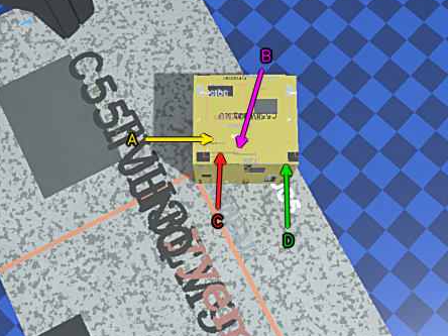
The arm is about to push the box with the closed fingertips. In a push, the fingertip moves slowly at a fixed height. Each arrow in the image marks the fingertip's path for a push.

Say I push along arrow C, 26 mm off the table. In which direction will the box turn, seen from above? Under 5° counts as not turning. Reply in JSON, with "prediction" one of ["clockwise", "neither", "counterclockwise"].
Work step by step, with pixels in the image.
The push goes from (218, 207) to (220, 155).
In the image, it goes mostly up.
The center of mass is at (243, 132).
The push's line passes left of the center of mass.
Pushing up, left of the center of mass, turns it clockwise.
Answer: {"prediction": "clockwise"}
